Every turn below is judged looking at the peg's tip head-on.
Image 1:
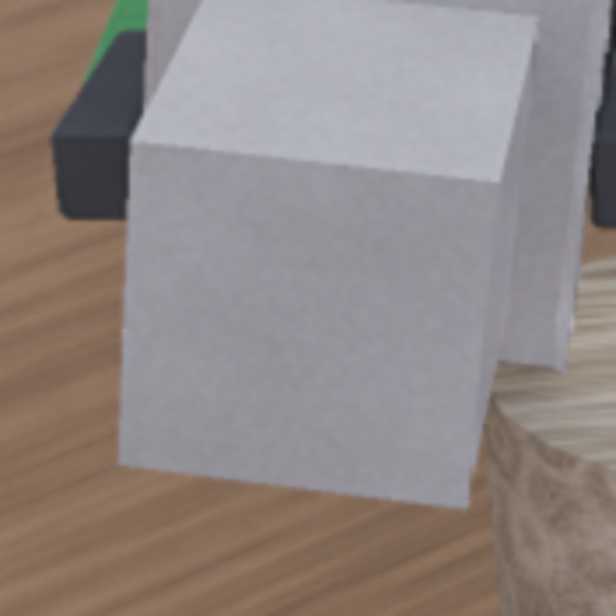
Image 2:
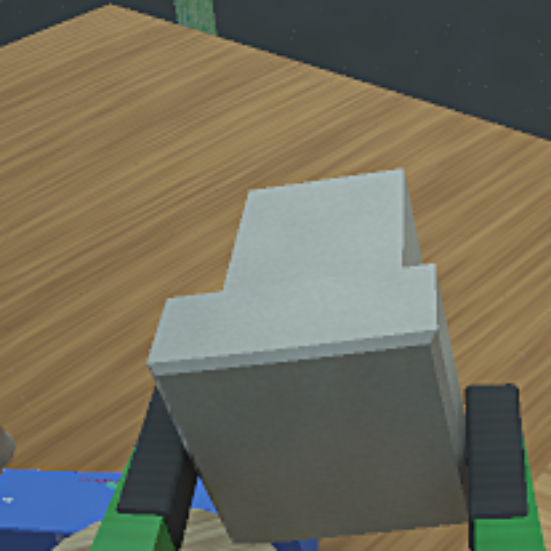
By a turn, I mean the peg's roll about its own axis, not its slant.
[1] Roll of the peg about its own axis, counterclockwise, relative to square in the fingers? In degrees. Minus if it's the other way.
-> -7

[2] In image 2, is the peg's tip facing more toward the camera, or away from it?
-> Away
